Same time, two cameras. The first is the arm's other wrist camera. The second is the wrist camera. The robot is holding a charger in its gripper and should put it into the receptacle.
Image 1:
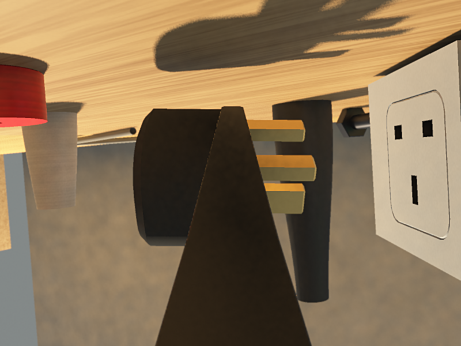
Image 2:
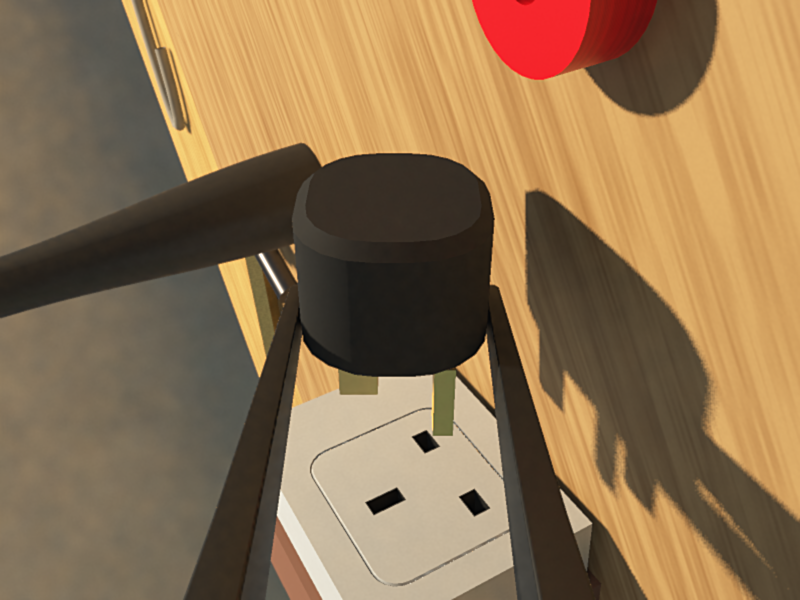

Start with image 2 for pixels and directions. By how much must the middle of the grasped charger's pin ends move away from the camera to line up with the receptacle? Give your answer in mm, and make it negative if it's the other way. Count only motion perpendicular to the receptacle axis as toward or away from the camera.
-0.5

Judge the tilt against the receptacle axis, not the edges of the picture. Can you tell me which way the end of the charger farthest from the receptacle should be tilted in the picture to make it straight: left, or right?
Left

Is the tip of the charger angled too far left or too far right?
Too far left

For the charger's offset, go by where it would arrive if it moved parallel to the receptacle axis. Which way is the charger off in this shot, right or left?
It's off to the left.

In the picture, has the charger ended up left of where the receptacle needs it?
Yes

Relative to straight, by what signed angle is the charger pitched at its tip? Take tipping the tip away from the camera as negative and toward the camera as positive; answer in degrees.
+2°

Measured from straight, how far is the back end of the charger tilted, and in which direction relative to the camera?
2°, away from the camera

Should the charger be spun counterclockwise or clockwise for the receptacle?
Counterclockwise
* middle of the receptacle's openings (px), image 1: (413, 163)
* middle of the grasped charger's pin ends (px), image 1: (305, 177)
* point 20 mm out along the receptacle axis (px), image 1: (343, 168)
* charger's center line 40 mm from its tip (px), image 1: (167, 176)
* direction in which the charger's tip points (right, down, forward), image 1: [1.00, 0.01, 0.00]
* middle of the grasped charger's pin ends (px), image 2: (394, 390)
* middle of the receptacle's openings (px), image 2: (414, 487)
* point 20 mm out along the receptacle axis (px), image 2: (408, 426)
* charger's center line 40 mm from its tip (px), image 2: (393, 224)
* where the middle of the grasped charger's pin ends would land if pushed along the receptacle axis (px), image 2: (404, 486)
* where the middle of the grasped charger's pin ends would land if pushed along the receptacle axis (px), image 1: (411, 170)
